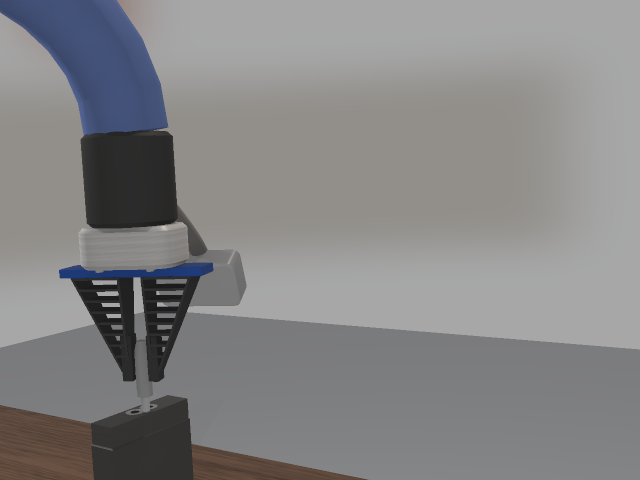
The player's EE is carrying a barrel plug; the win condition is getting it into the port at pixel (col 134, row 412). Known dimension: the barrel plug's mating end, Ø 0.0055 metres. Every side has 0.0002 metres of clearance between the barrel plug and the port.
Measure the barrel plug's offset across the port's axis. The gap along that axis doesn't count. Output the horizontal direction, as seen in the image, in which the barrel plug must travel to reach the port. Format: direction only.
left
